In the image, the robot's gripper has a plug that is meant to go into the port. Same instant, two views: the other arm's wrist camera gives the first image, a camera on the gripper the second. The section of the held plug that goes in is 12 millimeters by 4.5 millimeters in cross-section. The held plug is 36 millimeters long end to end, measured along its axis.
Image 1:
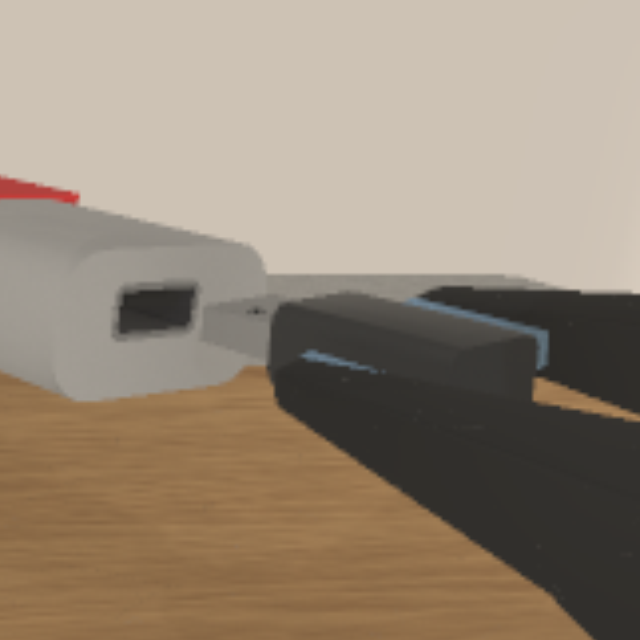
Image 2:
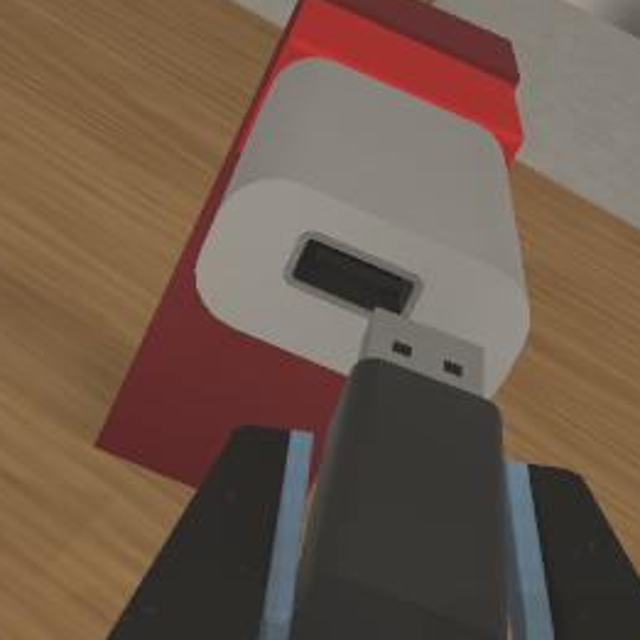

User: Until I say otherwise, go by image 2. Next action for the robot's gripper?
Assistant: Tilt the plug's back end 3° right and 3° away from the camera, pivoting on its tip. Roll it 5° clockwise, as seen from its back end. Move the plug 8 mm left and 3 mm toward the camera. Then slide it straight in.

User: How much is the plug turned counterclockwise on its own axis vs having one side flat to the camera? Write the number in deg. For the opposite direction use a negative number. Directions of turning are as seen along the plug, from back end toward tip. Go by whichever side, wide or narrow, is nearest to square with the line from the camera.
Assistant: -15

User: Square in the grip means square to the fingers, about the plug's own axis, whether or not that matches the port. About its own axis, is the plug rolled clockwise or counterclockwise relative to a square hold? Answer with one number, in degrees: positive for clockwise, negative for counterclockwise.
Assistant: +11
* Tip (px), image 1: (236, 317)
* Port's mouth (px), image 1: (156, 310)
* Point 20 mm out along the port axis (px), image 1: (283, 348)
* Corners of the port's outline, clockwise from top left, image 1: (121, 292), (195, 286), (189, 327), (116, 334)
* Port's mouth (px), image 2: (353, 280)
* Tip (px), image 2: (422, 344)
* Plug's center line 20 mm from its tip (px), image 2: (409, 485)
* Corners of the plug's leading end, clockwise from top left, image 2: (375, 304), (485, 346), (469, 383), (360, 342)
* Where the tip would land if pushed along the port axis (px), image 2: (423, 311)
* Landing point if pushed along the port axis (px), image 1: (203, 307)

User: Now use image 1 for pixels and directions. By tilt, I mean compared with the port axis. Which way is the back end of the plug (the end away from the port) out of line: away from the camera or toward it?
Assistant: Toward it

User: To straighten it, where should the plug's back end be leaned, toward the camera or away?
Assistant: It should be leaned away from the camera.

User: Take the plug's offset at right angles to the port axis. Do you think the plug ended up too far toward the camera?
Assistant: No
